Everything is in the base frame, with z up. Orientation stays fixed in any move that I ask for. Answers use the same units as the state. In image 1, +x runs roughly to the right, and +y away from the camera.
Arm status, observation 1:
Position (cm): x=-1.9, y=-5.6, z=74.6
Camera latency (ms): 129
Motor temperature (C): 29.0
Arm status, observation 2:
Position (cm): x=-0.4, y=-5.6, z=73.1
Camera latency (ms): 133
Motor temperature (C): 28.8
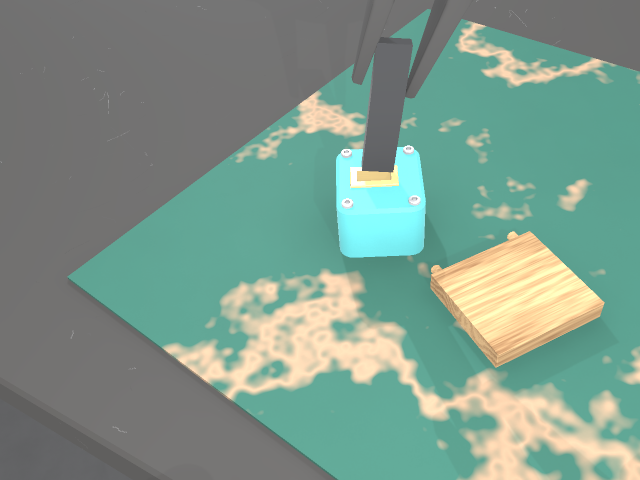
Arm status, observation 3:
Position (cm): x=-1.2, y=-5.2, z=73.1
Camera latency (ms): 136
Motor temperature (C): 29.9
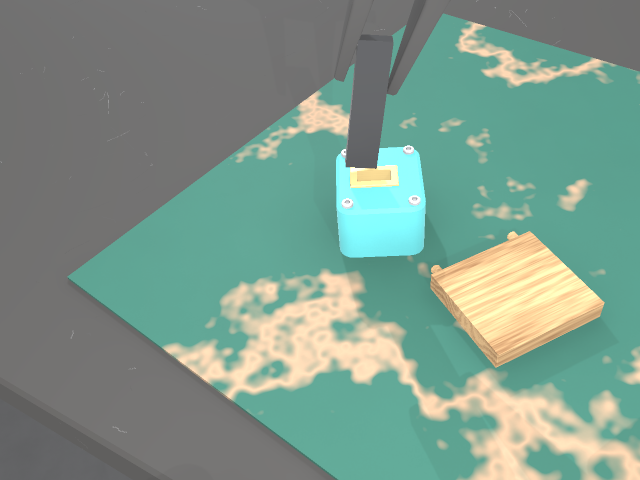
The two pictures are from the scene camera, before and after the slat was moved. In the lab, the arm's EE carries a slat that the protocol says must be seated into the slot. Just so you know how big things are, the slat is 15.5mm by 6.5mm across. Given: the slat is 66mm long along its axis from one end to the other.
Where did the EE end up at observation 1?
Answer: x=-1.9, y=-5.6, z=74.6

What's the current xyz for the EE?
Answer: x=-1.2, y=-5.2, z=73.1
